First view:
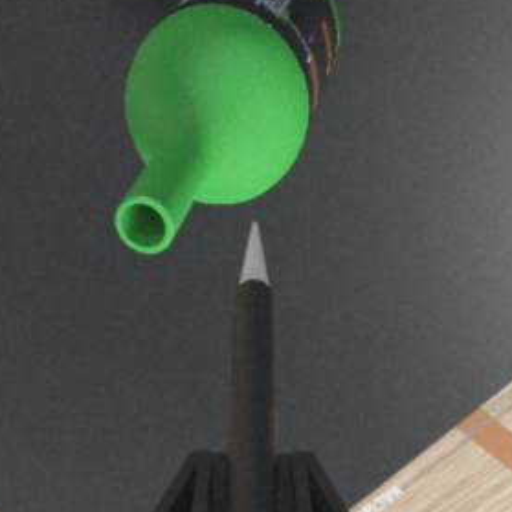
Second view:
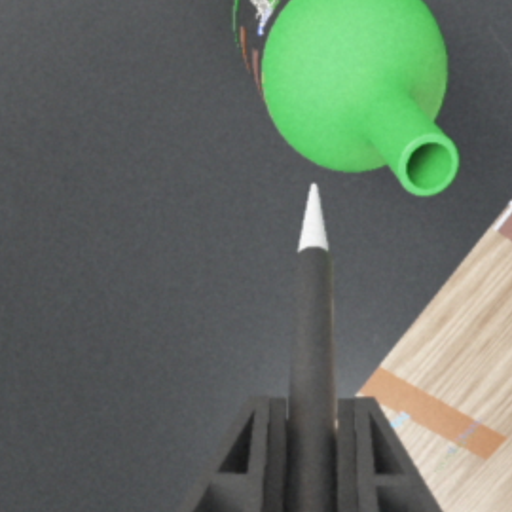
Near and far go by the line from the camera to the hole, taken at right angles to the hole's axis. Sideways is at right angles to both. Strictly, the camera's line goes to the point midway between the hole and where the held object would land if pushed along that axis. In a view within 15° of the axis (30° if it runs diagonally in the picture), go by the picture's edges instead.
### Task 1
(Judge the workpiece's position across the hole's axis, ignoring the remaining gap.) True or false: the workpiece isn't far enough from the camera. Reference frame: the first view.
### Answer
True

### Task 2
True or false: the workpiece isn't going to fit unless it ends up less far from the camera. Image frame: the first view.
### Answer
False

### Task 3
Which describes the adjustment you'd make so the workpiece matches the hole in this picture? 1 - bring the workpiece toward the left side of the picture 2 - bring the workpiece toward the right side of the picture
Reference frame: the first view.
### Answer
1

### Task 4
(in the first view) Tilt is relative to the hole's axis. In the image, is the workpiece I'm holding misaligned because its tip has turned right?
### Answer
No

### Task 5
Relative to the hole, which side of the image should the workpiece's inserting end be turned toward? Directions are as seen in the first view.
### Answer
Right

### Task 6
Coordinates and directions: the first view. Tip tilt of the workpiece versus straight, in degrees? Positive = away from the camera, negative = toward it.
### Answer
+8°

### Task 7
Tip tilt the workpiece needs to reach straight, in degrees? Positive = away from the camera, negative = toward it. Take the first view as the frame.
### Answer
-8°
